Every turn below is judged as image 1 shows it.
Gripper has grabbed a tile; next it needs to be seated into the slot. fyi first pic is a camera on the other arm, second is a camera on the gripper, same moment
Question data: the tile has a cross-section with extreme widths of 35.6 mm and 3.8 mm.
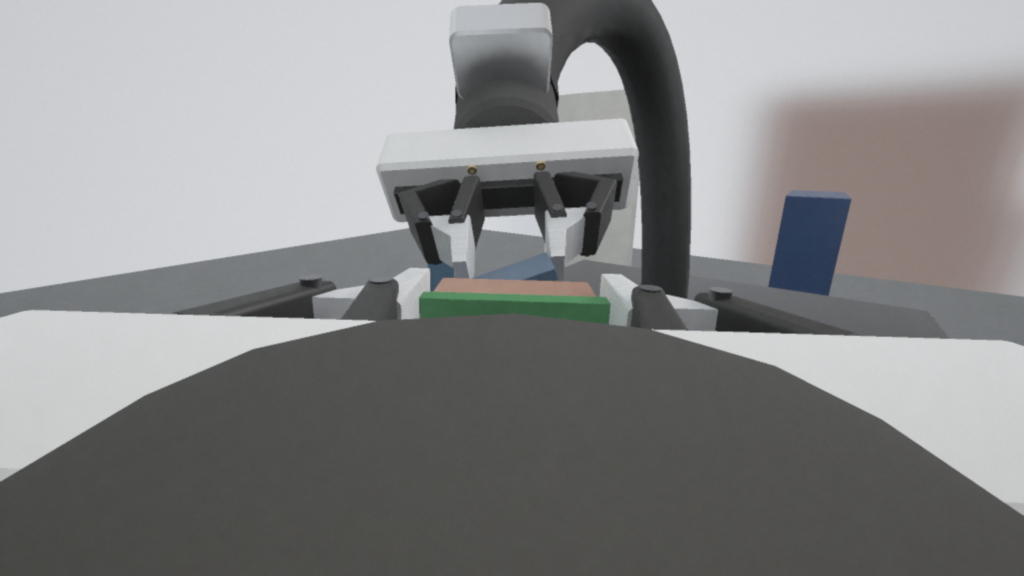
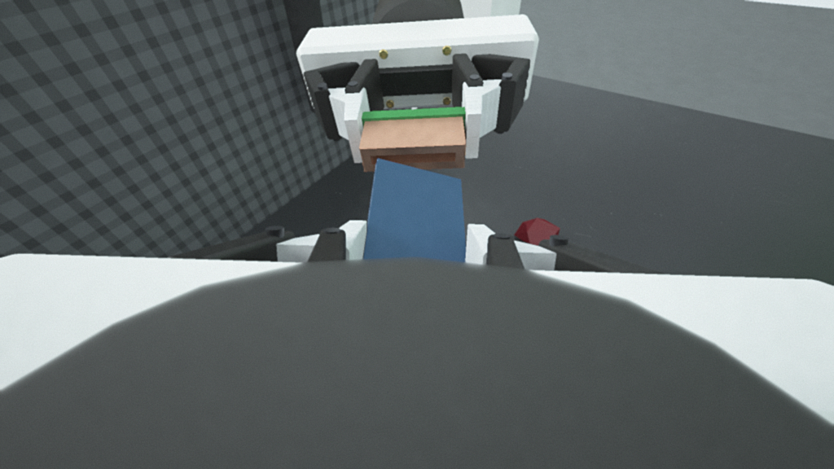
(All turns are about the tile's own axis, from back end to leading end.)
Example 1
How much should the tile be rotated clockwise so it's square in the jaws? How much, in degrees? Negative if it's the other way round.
16
